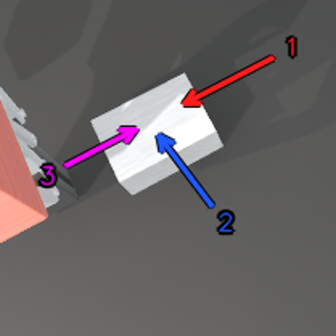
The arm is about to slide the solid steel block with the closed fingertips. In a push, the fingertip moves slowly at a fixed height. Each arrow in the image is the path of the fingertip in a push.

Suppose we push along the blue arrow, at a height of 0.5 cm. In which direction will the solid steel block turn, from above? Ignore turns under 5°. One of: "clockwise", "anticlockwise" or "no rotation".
no rotation
